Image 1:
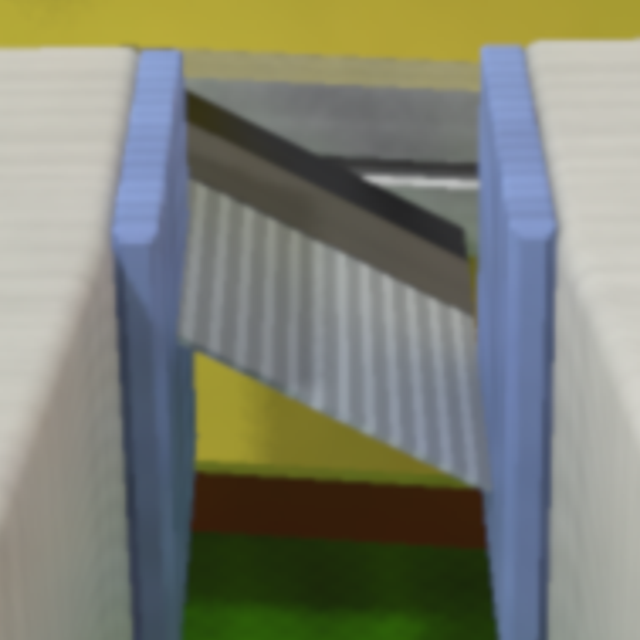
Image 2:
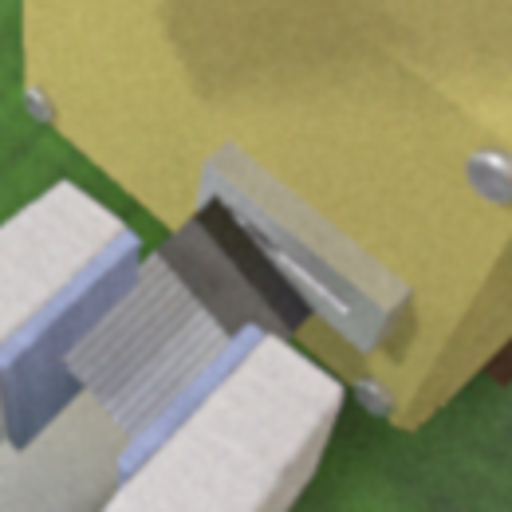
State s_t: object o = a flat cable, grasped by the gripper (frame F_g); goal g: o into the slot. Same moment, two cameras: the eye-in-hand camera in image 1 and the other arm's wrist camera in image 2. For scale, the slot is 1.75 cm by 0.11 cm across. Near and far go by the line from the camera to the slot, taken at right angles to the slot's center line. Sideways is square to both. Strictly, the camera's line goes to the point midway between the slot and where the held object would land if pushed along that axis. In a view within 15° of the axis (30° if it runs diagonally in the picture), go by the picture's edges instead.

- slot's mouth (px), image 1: (351, 168)
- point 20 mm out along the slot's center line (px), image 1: (326, 342)

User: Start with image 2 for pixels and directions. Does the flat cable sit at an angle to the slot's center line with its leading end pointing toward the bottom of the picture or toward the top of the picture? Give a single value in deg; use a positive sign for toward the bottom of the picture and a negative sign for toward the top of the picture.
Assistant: -4

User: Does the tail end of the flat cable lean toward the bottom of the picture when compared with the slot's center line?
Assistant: yes
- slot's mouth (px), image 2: (285, 256)
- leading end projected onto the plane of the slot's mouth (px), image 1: (324, 148)
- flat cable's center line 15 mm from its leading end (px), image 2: (175, 342)
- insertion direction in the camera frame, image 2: [0.74, -0.59, 0.33]
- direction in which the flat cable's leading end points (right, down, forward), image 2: [0.69, -0.64, 0.34]

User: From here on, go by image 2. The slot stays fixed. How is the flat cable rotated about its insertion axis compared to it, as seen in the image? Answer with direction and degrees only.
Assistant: clockwise 28 degrees

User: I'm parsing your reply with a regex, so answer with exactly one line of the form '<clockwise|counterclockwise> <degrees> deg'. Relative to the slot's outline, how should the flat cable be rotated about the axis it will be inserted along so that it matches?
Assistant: counterclockwise 28 deg
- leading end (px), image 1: (321, 162)
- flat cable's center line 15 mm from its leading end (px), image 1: (322, 294)
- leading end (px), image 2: (264, 253)
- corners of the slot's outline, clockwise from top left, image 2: (227, 205), (346, 305), (344, 310), (226, 210)
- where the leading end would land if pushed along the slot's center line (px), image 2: (276, 243)

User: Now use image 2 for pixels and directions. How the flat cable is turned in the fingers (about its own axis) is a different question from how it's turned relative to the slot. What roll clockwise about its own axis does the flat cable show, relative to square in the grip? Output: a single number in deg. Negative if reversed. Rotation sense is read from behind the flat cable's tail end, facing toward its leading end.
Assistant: +30
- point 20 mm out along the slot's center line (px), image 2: (156, 367)

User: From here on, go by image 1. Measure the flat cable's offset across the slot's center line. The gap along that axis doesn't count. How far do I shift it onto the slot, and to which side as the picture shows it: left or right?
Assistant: 2 mm to the right

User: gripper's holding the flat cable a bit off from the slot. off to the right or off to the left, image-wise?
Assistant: to the left
